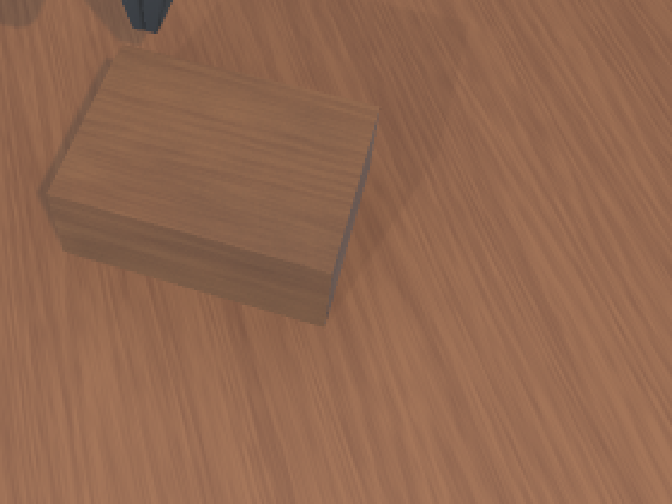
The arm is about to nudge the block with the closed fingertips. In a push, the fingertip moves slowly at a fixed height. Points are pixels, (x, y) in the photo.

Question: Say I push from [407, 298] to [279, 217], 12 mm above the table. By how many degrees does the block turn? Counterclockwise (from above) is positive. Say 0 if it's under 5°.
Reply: 0
